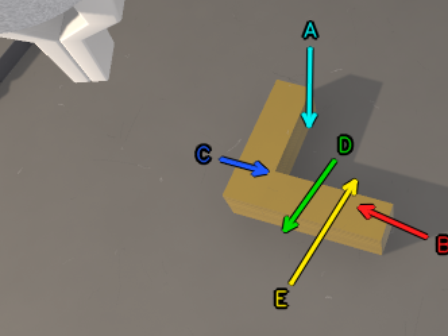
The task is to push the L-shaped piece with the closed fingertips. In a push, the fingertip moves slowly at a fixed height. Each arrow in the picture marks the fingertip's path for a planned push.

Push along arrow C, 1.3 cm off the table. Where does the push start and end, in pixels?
From (221, 159) to (265, 171)

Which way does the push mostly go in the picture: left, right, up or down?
right

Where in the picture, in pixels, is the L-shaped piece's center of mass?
(298, 178)

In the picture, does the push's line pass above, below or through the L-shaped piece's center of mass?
Through it

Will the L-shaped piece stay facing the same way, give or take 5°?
Yes.
